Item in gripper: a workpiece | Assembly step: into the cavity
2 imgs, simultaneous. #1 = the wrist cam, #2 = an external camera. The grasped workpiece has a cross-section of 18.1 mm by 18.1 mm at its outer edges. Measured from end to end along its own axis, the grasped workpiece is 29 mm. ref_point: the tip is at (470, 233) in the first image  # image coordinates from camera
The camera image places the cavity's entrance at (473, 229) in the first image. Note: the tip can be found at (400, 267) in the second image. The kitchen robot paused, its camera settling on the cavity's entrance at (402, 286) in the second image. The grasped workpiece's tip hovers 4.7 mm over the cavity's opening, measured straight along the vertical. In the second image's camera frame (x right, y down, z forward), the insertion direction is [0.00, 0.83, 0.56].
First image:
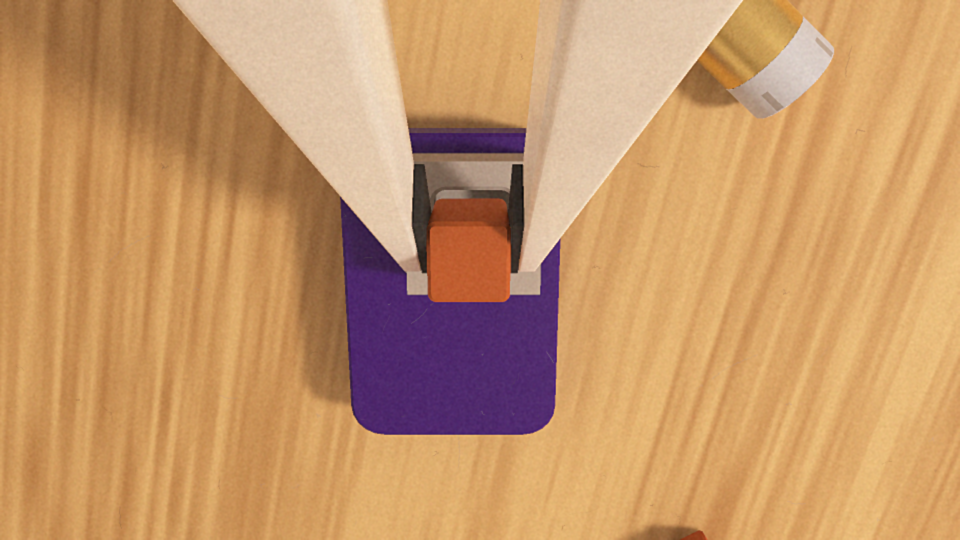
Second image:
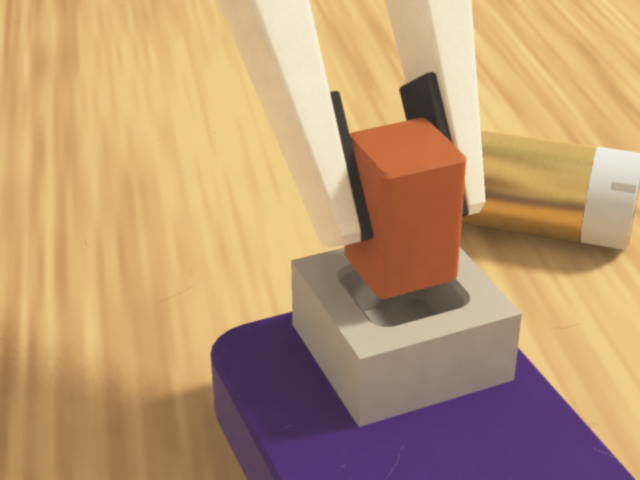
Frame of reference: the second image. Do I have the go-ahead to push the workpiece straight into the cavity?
Yes. It's lined up and straight, so push it straight in.
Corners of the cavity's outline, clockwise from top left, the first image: (433, 190), (513, 190), (512, 267), (434, 267)
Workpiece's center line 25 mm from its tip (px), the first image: (468, 258)
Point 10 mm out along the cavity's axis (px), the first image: (473, 238)
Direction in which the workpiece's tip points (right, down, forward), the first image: [0.00, -0.28, 0.96]
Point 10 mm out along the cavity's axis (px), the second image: (404, 245)
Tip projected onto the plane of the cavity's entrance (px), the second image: (399, 286)
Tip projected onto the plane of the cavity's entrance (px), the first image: (470, 229)
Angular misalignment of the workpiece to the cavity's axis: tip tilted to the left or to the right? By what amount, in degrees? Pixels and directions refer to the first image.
0 degrees
